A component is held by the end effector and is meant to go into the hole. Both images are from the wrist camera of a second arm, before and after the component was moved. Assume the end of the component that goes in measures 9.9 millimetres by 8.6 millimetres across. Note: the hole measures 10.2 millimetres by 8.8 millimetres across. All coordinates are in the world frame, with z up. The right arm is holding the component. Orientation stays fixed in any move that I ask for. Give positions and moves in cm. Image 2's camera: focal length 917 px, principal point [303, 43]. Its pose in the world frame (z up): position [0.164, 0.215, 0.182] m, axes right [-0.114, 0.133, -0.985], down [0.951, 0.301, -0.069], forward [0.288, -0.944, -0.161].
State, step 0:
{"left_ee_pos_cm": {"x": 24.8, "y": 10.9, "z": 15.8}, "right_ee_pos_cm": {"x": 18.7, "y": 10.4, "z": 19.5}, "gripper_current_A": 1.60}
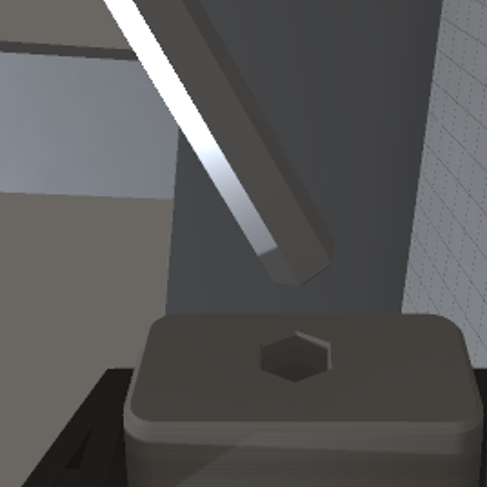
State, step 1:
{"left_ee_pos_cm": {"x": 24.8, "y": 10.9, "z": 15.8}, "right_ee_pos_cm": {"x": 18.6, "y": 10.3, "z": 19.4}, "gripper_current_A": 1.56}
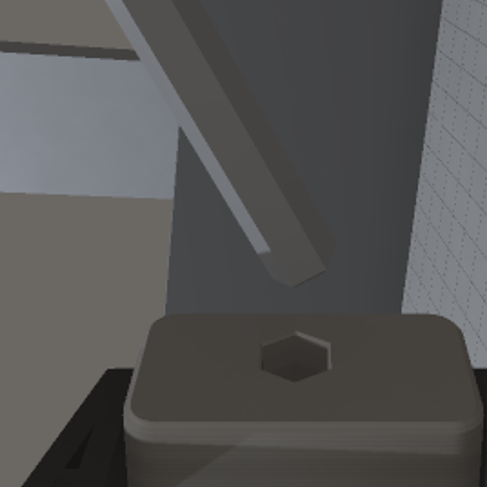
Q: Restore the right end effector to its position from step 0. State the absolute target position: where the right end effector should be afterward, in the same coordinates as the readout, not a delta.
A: {"x": 18.7, "y": 10.4, "z": 19.5}
